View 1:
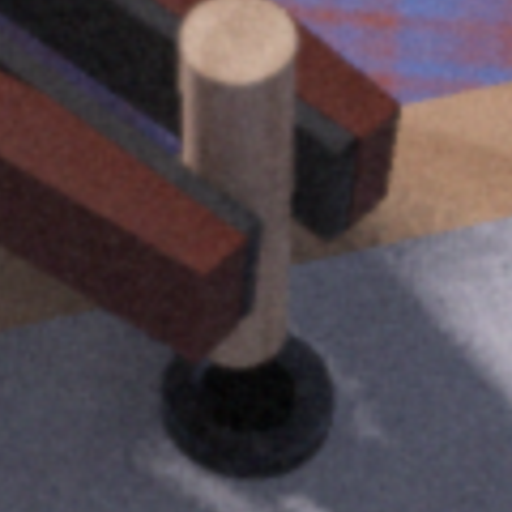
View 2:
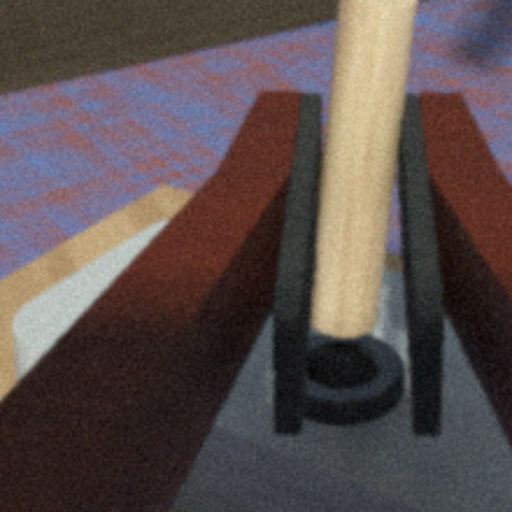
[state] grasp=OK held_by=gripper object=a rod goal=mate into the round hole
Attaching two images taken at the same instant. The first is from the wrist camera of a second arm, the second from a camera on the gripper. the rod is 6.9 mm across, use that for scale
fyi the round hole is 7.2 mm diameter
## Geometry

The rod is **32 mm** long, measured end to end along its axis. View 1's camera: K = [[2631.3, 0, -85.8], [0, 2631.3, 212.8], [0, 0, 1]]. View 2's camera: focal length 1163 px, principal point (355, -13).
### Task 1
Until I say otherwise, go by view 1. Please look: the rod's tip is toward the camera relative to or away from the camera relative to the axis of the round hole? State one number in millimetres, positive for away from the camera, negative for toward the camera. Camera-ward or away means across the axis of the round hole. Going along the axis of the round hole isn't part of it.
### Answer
+0.9
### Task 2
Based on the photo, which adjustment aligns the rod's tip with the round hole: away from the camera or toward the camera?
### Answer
Toward
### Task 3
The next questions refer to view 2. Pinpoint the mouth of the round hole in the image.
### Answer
(341, 364)
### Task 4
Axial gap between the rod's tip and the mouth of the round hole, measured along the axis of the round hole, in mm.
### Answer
6.3 mm
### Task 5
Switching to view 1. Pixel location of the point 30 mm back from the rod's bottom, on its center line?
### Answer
(238, 62)
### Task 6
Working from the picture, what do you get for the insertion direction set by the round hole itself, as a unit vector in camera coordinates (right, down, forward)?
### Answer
[0.03, 0.63, 0.78]
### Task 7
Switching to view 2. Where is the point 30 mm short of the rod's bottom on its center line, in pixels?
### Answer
(375, 21)
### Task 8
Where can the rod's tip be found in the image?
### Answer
(341, 316)
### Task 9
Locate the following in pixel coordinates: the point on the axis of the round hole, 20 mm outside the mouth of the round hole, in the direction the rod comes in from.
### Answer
(342, 179)
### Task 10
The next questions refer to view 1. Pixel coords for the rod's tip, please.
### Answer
(237, 324)
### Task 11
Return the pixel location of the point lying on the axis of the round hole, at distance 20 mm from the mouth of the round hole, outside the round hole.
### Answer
(267, 213)
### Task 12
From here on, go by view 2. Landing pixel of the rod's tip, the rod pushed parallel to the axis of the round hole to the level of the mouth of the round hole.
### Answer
(341, 373)
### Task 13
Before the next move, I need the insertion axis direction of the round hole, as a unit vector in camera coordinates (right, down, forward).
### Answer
[-0.01, 0.96, 0.28]
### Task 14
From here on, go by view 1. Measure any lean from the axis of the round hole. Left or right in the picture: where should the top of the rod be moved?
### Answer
Right
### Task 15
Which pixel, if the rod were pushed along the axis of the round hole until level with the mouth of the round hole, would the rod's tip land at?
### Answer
(232, 376)
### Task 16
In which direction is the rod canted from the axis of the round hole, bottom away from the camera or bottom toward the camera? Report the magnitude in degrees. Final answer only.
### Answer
Away, 5°
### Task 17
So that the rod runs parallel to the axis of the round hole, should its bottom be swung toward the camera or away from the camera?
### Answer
Toward
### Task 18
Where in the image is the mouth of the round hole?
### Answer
(248, 388)
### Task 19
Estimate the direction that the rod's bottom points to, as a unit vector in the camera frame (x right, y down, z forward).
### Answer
[0.10, 0.57, 0.82]
